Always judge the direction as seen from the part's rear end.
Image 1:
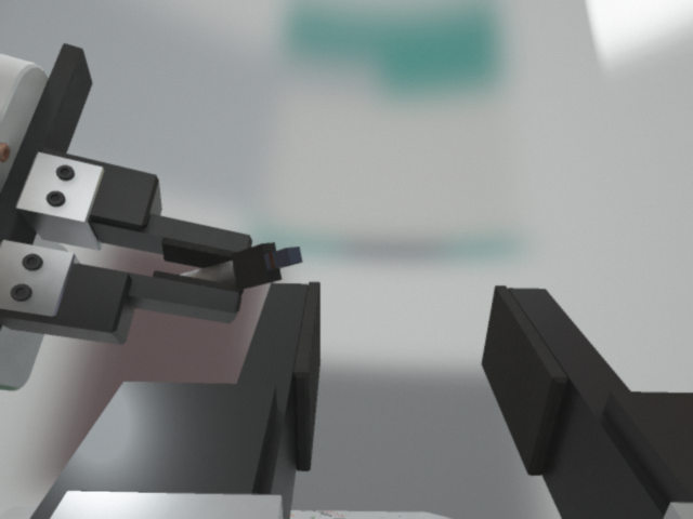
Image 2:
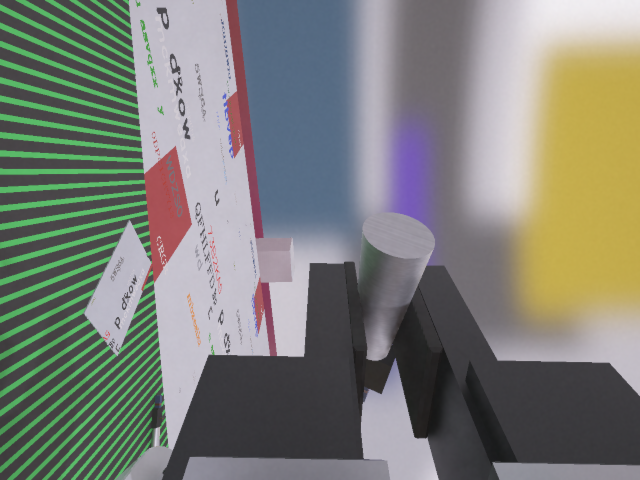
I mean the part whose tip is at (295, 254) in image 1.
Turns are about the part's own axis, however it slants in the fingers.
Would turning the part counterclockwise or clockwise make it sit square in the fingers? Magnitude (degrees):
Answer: Counterclockwise, 24°
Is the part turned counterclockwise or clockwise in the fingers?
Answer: Clockwise
